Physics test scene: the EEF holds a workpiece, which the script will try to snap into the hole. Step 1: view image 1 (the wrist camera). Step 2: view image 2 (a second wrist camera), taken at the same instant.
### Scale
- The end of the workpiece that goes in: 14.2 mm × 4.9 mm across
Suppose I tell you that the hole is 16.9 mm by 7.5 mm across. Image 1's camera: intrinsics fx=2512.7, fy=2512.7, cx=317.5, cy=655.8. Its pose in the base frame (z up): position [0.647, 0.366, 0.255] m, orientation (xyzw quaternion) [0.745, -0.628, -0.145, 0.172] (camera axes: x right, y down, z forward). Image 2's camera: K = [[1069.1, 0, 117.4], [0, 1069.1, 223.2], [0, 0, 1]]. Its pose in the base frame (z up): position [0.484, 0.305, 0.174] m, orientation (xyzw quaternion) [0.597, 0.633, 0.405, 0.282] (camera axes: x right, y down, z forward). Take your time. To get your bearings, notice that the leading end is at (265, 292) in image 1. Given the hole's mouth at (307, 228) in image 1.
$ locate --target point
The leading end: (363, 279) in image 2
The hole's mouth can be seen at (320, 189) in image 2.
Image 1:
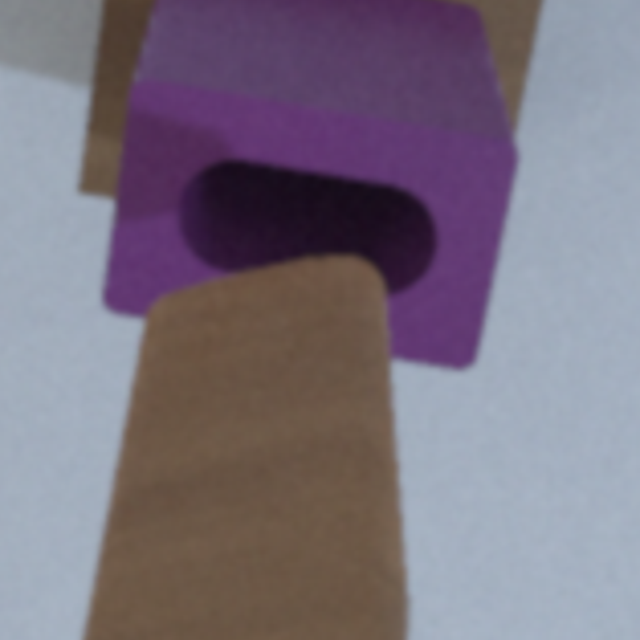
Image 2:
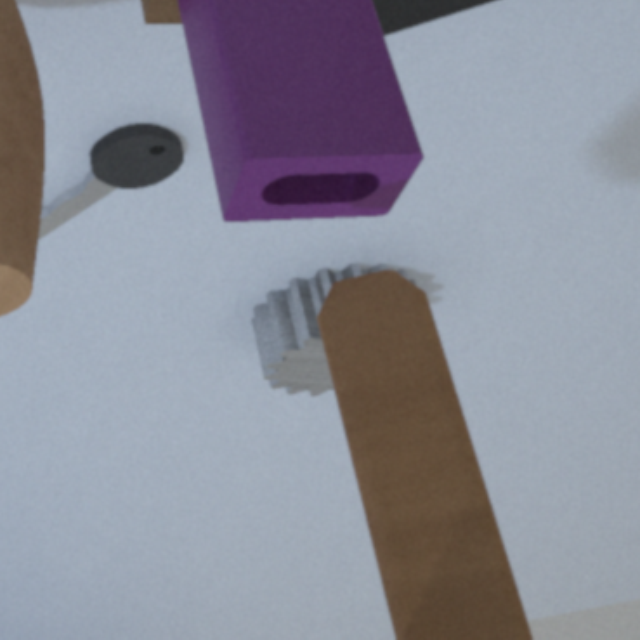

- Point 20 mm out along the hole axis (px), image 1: (306, 328)
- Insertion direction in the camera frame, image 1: [0.00, -0.44, 0.90]
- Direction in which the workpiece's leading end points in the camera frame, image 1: [0.00, -0.44, 0.90]
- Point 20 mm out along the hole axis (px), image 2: (355, 319)
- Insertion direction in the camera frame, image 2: [-0.13, -0.85, 0.51]
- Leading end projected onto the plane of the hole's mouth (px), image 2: (338, 188)
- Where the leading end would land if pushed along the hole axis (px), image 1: (269, 223)

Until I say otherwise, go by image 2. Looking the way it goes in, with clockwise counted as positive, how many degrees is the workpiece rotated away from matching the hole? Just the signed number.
-22

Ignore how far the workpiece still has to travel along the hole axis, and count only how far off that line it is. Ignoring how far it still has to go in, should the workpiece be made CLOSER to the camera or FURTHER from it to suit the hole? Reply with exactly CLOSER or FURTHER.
CLOSER

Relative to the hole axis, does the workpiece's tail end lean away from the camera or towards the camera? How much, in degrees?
0°

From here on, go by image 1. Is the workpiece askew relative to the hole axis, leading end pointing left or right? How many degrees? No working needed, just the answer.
0°
